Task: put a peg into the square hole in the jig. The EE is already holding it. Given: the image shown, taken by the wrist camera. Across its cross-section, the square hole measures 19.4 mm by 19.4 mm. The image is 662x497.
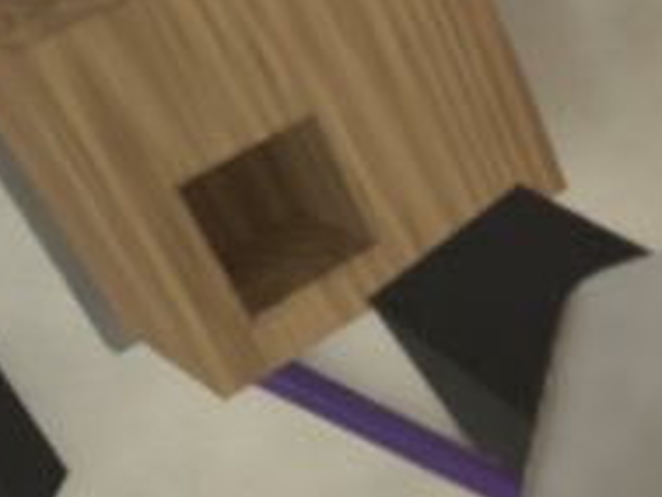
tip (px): [489, 310]
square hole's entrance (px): [285, 218]
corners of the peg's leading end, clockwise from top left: [365, 299], [518, 182], [599, 320], [462, 433]
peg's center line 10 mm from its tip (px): [538, 342]
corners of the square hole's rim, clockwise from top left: [179, 188], [317, 113], [381, 245], [254, 321]
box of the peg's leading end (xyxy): [365, 182, 599, 433]
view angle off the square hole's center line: 26°
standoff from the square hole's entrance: 49.9 mm
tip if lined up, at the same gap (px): [490, 310]
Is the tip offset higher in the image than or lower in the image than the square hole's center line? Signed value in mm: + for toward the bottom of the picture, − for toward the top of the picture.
0.0
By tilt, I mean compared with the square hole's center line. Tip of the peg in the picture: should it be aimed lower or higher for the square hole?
lower
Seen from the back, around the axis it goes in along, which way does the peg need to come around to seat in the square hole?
Clockwise
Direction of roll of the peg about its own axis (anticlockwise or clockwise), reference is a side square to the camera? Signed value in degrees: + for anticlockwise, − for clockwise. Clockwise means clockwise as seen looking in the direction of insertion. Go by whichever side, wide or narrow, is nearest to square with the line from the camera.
-20
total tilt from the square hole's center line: 5°
